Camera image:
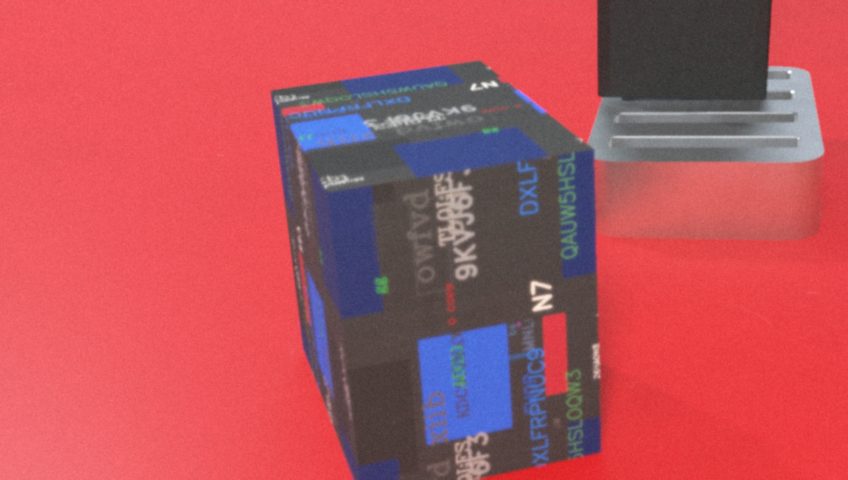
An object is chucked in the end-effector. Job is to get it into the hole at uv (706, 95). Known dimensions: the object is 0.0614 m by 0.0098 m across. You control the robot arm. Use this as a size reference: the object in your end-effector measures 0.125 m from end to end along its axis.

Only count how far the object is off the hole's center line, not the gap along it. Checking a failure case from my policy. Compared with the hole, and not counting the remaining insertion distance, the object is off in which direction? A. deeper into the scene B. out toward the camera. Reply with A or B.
B

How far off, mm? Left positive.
9.3 mm

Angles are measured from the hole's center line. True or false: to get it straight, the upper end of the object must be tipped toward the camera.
False
